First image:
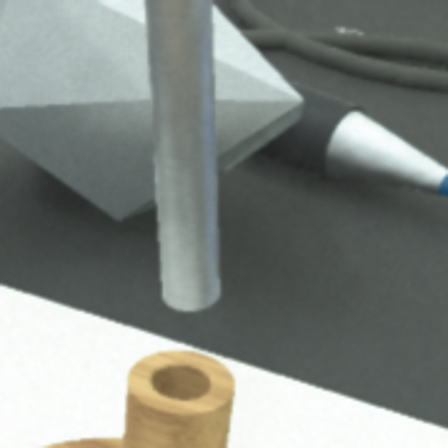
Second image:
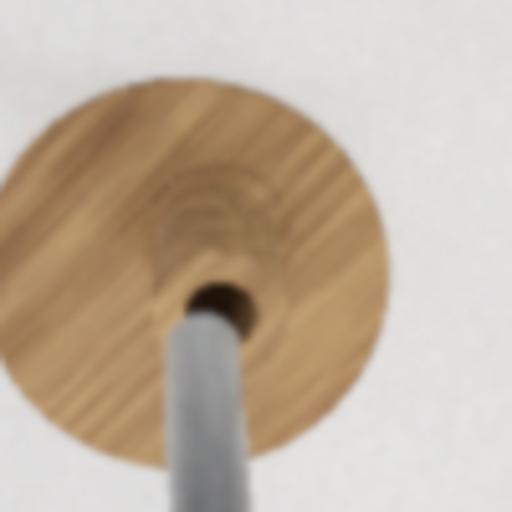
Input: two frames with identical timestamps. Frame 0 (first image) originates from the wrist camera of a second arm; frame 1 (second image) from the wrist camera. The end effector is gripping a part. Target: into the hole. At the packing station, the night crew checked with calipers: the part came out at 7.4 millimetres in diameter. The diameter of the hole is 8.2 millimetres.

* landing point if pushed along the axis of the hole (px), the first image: (183,371)
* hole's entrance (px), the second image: (220,317)
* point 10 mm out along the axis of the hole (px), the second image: (221,348)
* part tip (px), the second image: (202,346)
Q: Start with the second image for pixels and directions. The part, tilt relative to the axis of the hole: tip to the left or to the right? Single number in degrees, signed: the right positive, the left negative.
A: -1.1
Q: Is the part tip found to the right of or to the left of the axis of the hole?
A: left
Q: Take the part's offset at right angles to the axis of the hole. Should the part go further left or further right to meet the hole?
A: right
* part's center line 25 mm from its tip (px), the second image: (209,478)
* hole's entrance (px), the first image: (181,380)
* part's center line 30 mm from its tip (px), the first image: (181,72)
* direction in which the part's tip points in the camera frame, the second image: [-0.08, -0.45, 0.89]
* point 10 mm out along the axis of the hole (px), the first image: (187,317)
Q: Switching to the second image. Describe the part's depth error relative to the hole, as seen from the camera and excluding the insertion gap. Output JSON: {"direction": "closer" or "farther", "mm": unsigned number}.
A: {"direction": "closer", "mm": 1.1}
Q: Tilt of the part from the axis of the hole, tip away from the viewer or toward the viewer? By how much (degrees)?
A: toward, 8.0 deg
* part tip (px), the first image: (191,293)
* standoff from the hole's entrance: 12.2 mm
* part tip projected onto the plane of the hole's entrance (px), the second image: (202,308)
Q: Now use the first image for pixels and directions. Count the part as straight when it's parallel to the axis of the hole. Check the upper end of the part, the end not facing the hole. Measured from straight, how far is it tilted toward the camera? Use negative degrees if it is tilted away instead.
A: 4.3°
